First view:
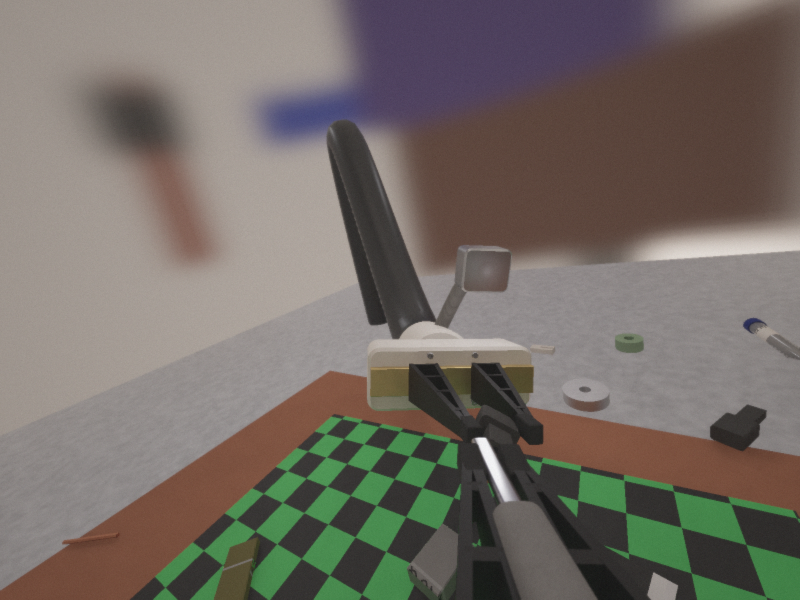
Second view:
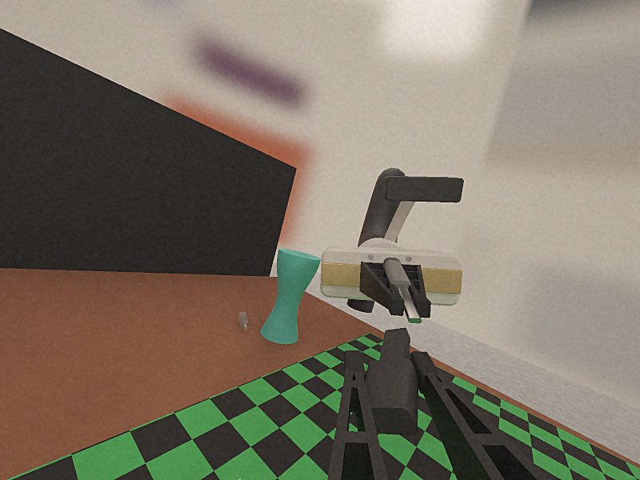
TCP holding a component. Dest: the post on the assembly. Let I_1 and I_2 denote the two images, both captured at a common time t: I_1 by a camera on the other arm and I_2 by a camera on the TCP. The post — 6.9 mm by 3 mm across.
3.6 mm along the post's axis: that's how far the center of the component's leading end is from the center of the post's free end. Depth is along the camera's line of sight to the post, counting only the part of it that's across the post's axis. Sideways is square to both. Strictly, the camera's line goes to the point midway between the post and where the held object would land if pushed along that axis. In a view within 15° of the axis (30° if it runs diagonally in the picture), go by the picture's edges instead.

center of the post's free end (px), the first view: (480, 441)
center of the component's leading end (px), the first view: (499, 453)
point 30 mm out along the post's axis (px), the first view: (466, 412)
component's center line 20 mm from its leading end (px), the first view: (496, 437)
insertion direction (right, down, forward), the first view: [-0.02, 0.03, -1.00]
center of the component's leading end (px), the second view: (397, 334)
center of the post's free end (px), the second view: (414, 320)
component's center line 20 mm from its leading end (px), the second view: (393, 364)
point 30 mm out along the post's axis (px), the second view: (431, 361)
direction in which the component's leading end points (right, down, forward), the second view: [0.35, -0.35, 0.87]
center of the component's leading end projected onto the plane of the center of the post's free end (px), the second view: (396, 330)
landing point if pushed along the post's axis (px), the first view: (502, 458)

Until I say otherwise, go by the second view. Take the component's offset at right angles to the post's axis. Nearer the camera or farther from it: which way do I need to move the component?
Nearer the camera.

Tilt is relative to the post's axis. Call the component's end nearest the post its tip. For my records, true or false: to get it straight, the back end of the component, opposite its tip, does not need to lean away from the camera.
True

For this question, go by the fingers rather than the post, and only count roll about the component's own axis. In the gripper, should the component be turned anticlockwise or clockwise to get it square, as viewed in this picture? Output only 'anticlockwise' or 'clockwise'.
clockwise

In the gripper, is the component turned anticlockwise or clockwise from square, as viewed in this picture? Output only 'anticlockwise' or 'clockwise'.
anticlockwise

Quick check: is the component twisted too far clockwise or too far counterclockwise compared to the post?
counterclockwise

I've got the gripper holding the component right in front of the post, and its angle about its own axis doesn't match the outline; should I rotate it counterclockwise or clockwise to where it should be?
Rotate it 25° clockwise.
